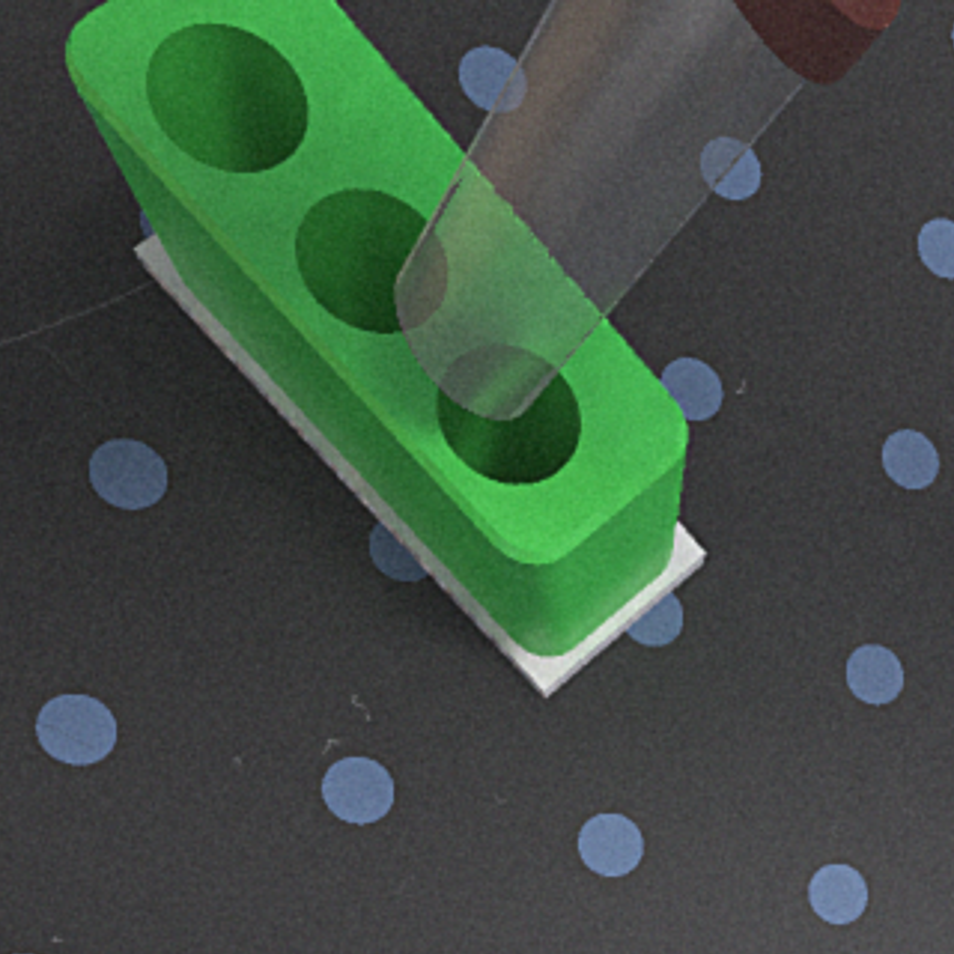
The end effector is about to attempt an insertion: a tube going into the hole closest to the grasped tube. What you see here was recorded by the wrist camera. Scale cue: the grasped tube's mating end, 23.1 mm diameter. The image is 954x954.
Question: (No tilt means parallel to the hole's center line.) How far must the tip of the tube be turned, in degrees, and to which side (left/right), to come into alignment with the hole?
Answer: 32 degrees, right
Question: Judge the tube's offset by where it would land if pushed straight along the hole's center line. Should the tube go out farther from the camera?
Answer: No
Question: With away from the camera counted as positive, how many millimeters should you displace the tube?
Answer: -6 mm
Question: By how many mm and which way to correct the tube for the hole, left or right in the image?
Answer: 5 mm right
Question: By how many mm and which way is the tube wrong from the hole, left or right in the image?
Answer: 5 mm left
